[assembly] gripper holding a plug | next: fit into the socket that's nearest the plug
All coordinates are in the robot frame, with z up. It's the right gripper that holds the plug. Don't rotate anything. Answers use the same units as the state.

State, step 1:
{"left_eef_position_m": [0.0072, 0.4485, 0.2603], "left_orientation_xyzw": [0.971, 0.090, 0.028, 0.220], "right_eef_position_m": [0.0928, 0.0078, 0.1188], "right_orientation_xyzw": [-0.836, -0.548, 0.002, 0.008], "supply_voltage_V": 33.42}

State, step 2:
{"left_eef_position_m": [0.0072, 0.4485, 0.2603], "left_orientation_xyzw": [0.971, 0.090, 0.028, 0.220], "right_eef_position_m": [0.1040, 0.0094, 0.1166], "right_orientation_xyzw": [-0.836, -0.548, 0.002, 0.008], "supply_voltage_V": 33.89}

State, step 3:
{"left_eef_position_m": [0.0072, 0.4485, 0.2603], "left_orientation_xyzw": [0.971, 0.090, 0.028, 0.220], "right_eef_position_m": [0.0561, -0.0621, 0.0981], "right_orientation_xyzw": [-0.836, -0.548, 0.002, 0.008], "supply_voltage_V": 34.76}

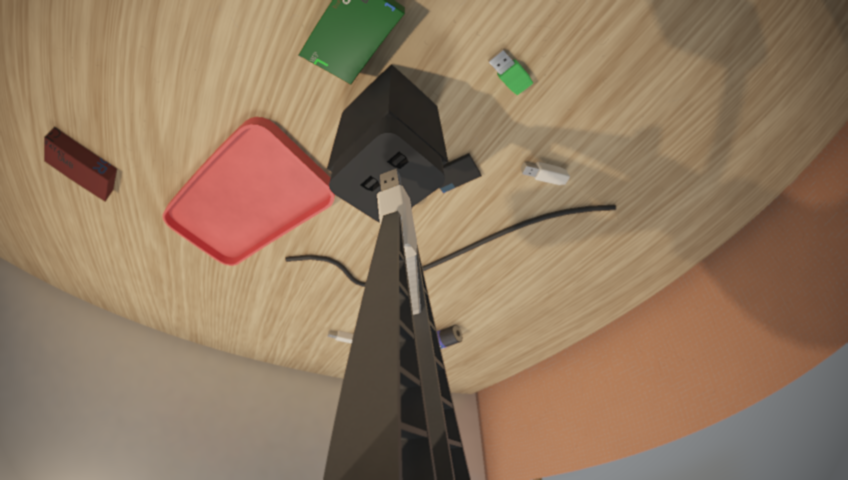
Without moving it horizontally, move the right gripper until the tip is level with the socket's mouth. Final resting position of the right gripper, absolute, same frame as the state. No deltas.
[0.0561, -0.0621, 0.0908]
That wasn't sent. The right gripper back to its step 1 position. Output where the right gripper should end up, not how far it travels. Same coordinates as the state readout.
[0.0928, 0.0078, 0.1188]
